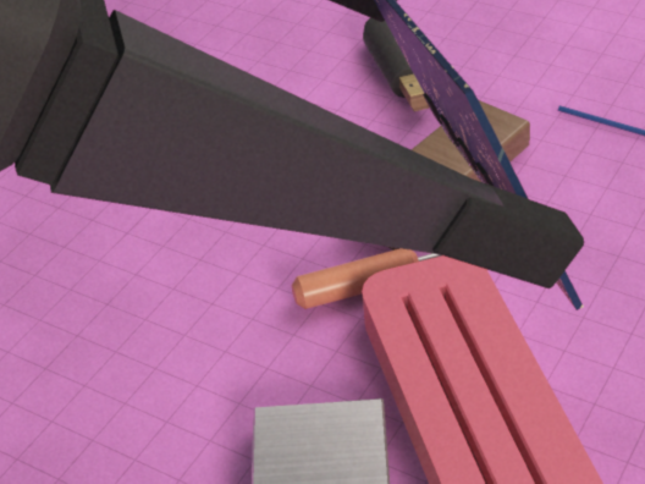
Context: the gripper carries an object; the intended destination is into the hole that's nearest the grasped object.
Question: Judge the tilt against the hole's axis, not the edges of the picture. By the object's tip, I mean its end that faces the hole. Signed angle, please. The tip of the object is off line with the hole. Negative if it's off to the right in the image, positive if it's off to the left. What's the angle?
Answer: -24°
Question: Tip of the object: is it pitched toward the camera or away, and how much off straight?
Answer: Toward, 5°
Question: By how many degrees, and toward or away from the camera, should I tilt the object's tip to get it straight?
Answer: 5 degrees, away from the camera.
